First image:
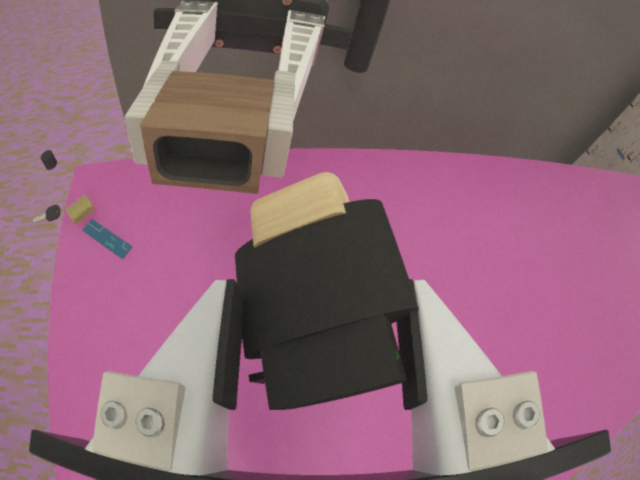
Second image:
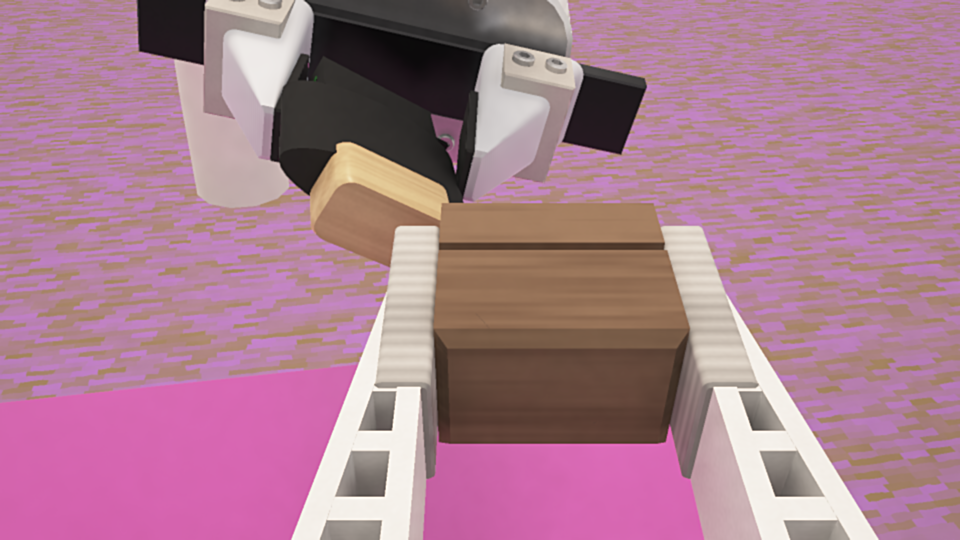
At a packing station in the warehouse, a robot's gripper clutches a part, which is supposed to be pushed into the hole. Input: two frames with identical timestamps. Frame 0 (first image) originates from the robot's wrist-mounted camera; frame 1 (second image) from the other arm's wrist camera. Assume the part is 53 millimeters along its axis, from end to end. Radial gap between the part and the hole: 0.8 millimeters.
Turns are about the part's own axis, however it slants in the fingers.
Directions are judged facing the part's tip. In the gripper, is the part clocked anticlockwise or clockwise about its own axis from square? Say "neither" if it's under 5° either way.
Clockwise
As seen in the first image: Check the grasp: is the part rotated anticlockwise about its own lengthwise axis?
Yes
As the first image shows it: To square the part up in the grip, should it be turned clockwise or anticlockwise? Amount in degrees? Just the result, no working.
21° clockwise
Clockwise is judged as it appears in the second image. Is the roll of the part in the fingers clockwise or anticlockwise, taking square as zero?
Clockwise
